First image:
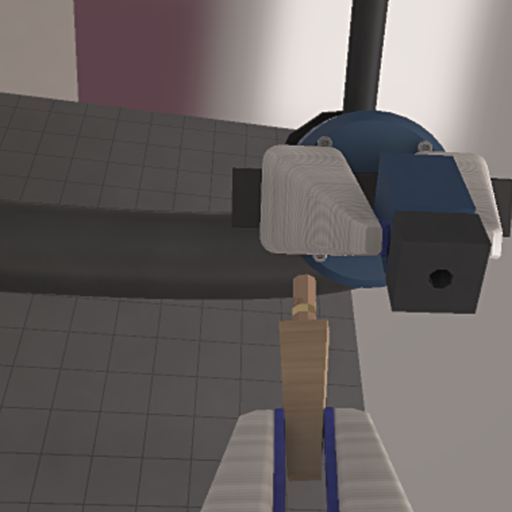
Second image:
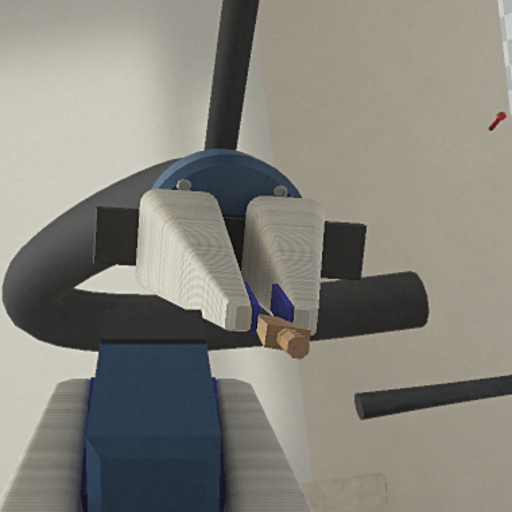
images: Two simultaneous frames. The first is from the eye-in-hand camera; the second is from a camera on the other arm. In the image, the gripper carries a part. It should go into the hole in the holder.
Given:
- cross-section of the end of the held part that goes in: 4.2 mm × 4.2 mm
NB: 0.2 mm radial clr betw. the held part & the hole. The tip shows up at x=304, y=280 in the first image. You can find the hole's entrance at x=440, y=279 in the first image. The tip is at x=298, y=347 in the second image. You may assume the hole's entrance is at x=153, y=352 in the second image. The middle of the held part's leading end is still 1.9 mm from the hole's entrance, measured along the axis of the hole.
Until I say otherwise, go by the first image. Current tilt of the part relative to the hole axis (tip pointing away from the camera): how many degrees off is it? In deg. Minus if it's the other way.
-17.8

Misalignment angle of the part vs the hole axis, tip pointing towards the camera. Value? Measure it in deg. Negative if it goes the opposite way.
17.8

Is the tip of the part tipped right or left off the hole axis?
right

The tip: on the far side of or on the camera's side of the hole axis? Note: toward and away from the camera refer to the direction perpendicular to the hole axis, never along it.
camera's side

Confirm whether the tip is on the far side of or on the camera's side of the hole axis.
camera's side
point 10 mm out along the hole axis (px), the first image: x=450, y=311
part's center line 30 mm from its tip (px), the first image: x=304, y=429
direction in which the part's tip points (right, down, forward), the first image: [-0.01, -0.77, 0.63]
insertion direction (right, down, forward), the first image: [-0.03, -0.54, 0.84]
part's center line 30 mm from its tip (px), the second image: x=271, y=325
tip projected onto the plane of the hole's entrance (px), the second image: x=300, y=352
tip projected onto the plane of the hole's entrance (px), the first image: x=304, y=274

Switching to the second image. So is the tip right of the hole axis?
yes

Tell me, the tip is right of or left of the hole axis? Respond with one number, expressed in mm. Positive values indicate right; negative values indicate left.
26.3

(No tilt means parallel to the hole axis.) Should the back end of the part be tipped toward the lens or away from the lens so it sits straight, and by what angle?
Toward the lens, 17.9°
